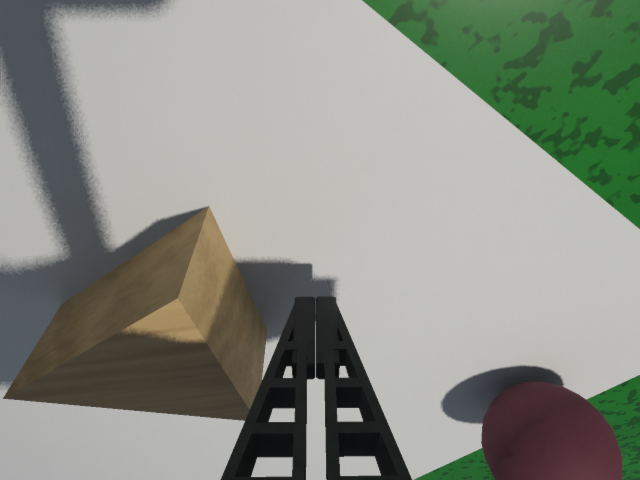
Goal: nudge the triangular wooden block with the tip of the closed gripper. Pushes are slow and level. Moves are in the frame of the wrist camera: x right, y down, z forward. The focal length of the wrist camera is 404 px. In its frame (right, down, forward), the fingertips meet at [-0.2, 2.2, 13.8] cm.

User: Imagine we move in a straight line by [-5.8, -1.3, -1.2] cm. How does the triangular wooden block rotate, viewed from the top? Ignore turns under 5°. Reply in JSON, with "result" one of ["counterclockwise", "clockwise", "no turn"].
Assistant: {"result": "counterclockwise"}

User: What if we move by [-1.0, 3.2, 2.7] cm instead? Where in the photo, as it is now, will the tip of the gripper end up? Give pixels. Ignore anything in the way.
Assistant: [292, 372]
